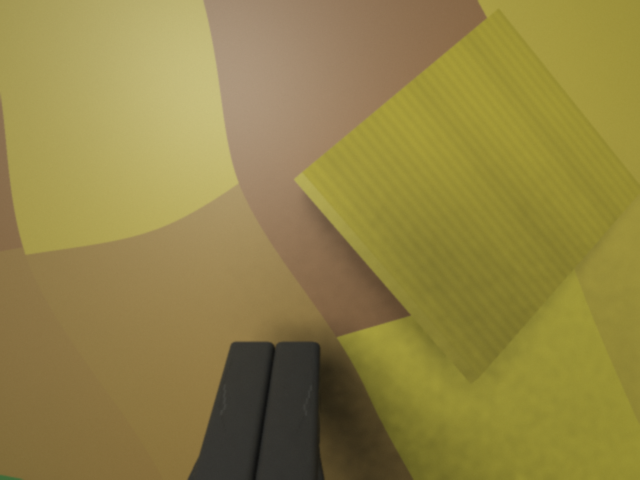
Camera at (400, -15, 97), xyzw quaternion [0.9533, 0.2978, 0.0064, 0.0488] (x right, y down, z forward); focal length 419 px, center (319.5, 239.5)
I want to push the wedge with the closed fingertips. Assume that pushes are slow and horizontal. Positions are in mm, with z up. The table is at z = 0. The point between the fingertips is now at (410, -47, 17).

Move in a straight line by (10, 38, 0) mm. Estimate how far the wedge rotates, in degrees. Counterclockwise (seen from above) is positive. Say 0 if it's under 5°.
0

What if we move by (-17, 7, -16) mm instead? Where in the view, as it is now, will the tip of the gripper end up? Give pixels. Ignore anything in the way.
(239, 272)

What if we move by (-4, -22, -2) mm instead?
(202, 434)

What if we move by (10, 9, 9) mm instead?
(346, 377)
